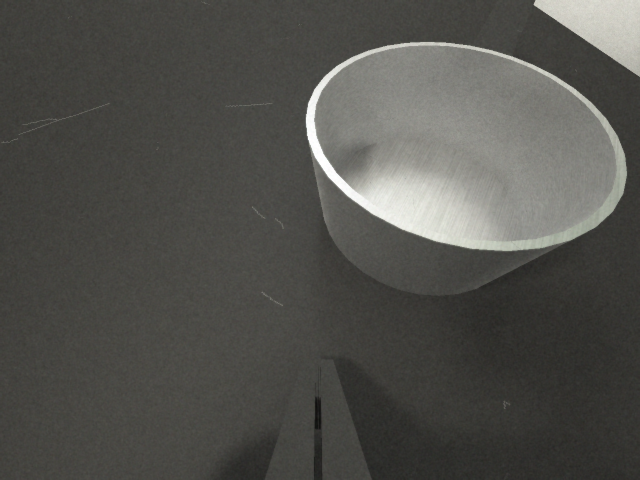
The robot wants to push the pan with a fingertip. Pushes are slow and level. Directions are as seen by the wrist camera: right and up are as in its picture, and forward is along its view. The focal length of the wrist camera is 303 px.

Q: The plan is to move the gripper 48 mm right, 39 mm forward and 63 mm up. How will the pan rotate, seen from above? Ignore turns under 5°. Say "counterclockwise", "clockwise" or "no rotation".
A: no rotation

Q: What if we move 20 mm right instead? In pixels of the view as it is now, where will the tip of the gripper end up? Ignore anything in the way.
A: (365, 372)
